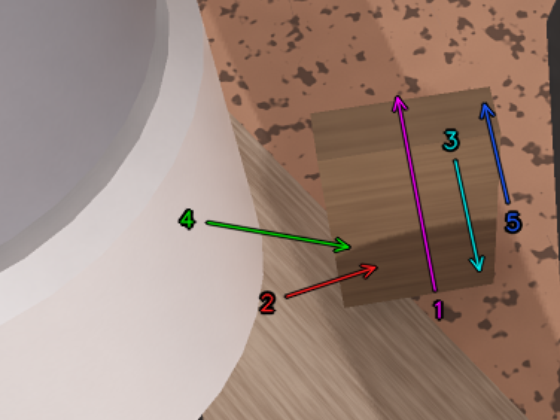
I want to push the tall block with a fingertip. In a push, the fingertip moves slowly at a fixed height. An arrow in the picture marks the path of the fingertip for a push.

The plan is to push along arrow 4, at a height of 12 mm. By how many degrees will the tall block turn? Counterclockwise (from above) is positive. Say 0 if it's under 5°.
0
